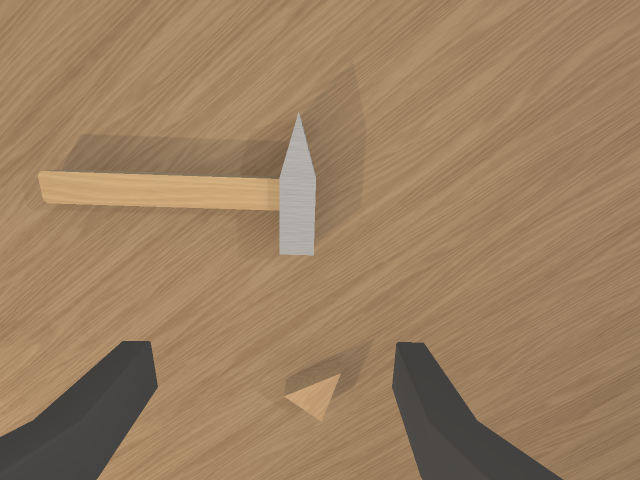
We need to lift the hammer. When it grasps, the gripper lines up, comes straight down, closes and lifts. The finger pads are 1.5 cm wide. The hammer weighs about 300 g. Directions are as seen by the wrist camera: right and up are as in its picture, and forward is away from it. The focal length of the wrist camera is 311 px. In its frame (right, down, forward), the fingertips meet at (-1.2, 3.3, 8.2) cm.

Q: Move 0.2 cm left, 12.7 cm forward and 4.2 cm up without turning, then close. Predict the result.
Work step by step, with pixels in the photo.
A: Open fingertips: (251, 226) and (345, 227)
Their height above the table: 1.3 cm
Way in: clear.
The fingers overlap it by 1.0 cm from their tips.
Width at the pads: 2.1 cm
Once gripped, the pads press on it head-on.
Weight: about 300 g
Center of mass: (285, 198), 2.1 cm horizontally from the middle of where it's gripped
The pads can hold that.
Answer: It's held firmly, and lifts cleanly.
